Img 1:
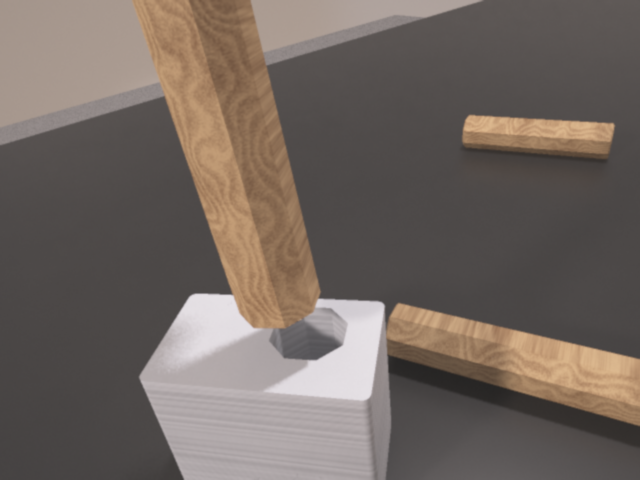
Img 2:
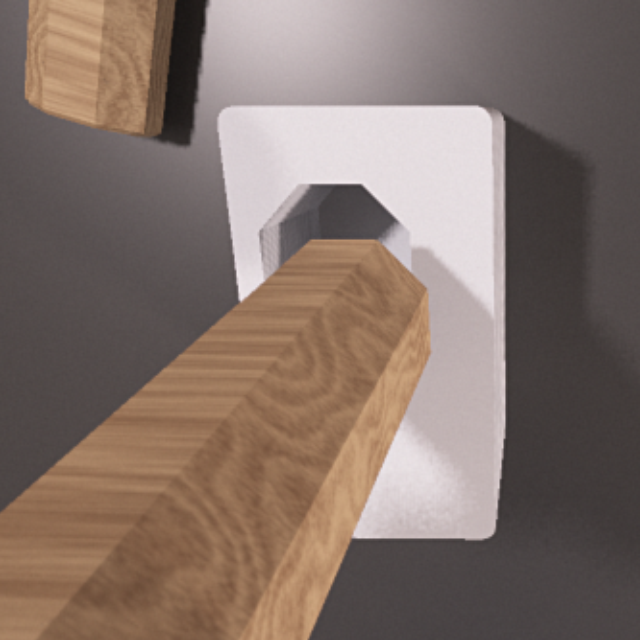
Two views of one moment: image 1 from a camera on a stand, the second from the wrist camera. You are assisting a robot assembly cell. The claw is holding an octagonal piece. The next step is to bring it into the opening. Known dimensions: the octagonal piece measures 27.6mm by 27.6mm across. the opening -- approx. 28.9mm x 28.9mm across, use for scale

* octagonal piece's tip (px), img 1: [280, 305]
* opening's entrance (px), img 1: [308, 331]
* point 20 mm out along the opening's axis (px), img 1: [301, 291]
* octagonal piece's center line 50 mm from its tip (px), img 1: [243, 177]
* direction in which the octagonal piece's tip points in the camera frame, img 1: [0.19, 0.85, 0.49]
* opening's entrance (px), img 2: [336, 264]
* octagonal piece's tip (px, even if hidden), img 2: [353, 318]
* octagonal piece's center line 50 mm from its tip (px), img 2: [275, 426]
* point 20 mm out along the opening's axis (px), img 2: [314, 281]
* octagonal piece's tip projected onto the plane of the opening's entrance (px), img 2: [369, 300]
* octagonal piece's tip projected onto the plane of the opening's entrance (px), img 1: [288, 341]

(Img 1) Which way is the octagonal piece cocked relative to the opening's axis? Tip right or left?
right

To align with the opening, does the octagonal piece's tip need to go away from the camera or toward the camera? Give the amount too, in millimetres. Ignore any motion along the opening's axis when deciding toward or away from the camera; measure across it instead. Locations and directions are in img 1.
away, 3.1 mm

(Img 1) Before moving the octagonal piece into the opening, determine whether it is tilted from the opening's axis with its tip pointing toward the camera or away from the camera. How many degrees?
toward, 4°

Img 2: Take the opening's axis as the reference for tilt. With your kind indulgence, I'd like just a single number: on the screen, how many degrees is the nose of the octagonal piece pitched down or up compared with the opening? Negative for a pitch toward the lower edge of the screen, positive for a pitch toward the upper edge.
+5°
